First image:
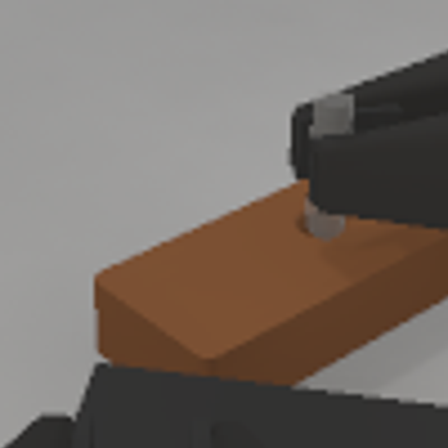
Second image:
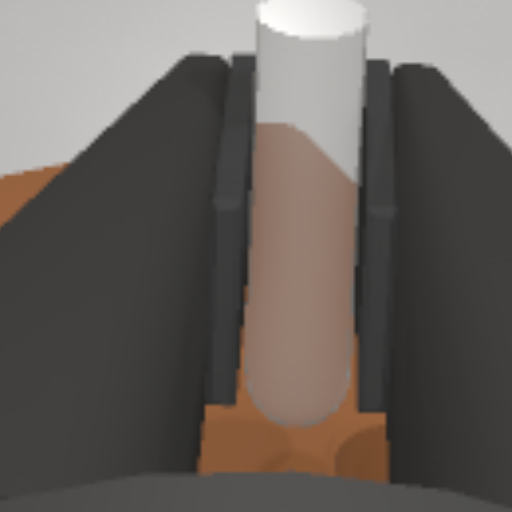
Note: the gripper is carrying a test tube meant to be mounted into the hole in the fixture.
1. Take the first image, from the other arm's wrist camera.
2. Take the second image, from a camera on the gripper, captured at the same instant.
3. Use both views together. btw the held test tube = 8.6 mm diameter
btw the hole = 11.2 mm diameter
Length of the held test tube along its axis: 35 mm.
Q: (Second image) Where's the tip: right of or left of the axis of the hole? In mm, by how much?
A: left, 8.9 mm
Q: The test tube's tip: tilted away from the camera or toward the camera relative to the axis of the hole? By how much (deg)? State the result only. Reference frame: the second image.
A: 0.0 degrees
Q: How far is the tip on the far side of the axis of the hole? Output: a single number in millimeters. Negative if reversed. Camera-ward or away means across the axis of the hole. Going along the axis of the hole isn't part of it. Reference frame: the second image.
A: 1.6
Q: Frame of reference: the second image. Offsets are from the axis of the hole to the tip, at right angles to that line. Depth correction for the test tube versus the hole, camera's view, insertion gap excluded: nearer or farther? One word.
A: nearer
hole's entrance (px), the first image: (320, 222)
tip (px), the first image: (324, 235)
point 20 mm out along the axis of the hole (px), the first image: (325, 148)
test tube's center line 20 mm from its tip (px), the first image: (329, 159)
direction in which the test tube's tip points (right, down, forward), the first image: [0.01, 0.88, 0.47]
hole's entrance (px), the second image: (403, 458)
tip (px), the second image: (295, 415)
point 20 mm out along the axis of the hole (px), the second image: (415, 234)
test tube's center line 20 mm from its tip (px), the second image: (305, 192)
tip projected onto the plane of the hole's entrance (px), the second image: (294, 438)
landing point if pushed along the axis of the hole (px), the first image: (324, 243)
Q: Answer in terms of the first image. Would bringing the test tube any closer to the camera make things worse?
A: Yes
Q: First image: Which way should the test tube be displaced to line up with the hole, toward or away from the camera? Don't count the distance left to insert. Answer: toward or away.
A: away
